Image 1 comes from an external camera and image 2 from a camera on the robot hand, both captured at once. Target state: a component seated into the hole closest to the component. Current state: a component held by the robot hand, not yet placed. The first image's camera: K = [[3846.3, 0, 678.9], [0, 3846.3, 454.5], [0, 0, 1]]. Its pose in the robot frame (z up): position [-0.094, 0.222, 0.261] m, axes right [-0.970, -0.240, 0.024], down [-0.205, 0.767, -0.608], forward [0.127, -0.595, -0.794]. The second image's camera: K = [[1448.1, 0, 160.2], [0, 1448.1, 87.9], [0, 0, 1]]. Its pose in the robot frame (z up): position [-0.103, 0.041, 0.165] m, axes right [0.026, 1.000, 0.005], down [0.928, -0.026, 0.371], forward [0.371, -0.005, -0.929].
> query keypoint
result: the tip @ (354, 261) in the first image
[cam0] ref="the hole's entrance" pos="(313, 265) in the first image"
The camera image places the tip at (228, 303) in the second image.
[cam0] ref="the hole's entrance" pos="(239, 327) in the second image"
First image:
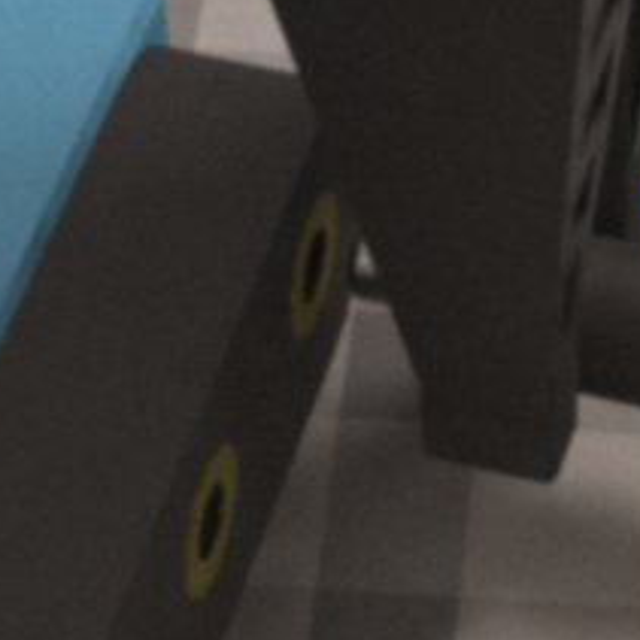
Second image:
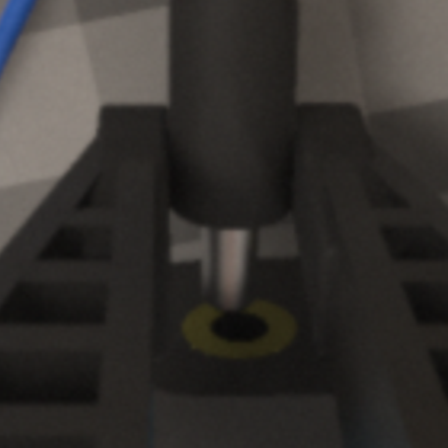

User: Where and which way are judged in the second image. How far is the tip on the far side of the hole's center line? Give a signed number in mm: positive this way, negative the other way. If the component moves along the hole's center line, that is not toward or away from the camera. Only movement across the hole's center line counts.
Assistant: 0
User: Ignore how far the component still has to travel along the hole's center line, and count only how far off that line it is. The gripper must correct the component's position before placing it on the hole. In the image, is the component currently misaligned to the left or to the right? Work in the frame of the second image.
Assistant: To the left
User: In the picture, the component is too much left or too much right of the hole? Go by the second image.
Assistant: Too much left
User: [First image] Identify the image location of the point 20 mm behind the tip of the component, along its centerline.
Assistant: (612, 320)
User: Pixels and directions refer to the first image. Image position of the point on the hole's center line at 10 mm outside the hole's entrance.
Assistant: (442, 292)
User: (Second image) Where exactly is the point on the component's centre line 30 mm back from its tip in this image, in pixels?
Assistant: (233, 12)
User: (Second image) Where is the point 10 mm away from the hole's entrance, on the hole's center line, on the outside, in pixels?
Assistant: (238, 237)
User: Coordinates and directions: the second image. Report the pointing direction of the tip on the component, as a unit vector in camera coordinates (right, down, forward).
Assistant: [0.00, 0.93, 0.37]
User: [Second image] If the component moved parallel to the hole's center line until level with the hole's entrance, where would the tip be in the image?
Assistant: (229, 328)
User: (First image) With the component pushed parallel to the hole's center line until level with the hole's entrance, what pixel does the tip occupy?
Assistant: (317, 254)
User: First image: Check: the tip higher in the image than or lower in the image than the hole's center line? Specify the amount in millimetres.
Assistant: higher, 1 mm
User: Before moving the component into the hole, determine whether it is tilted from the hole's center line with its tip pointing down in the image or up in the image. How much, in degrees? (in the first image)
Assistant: up, 1 degree
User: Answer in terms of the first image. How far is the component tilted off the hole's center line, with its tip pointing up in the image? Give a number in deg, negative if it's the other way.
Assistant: 1
